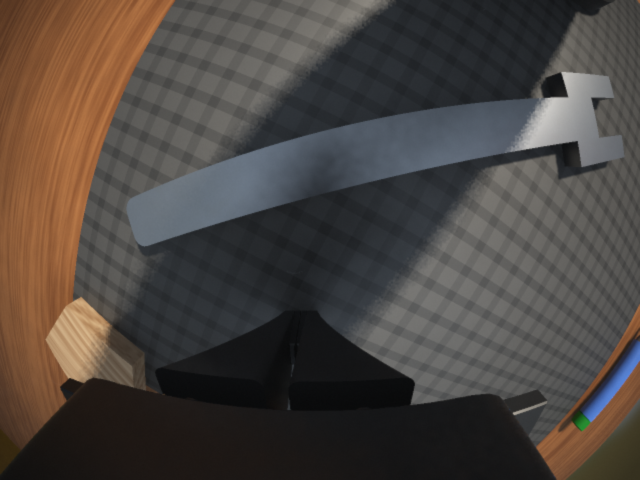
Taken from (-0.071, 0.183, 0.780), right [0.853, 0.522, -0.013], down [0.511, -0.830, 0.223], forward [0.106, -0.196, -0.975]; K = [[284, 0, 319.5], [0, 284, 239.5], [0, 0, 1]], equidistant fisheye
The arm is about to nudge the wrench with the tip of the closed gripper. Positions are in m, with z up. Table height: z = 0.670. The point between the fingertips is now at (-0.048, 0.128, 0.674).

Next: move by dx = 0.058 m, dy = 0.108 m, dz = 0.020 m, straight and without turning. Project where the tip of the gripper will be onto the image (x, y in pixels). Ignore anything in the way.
(566, 184)

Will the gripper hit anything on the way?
No.
